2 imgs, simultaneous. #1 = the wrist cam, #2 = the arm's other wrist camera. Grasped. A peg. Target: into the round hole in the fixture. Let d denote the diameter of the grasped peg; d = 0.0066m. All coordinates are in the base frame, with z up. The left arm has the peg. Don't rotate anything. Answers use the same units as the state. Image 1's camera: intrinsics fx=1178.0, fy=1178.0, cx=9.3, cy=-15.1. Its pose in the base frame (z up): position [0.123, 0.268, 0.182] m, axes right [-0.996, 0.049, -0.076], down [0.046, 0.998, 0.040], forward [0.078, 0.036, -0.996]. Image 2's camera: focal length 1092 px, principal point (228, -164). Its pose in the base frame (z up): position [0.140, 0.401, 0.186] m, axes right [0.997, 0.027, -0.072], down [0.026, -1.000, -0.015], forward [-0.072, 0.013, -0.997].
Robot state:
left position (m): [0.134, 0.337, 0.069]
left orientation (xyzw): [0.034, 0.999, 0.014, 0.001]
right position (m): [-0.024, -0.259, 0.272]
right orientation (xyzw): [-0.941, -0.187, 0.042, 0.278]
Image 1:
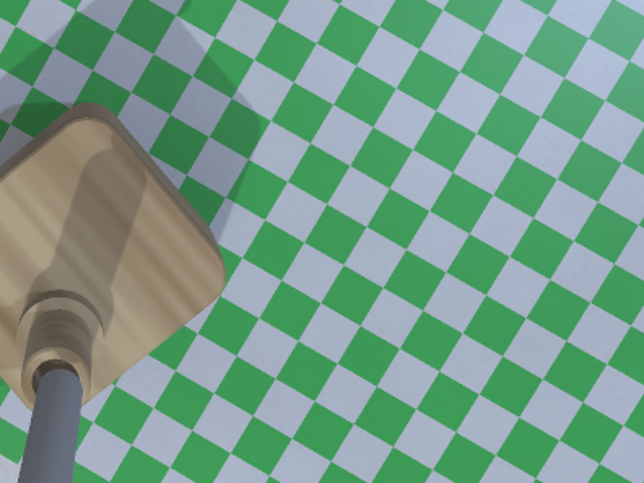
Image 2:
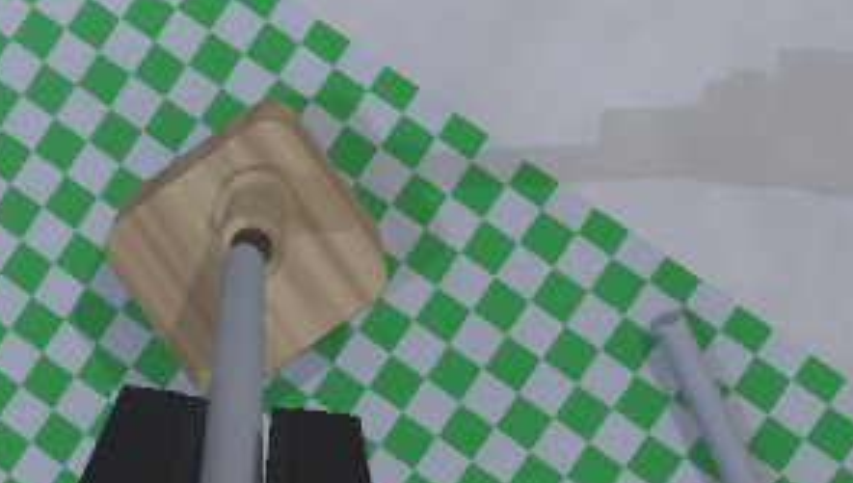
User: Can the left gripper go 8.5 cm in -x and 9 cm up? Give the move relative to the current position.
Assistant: [-0.085, 0.000, 0.090]
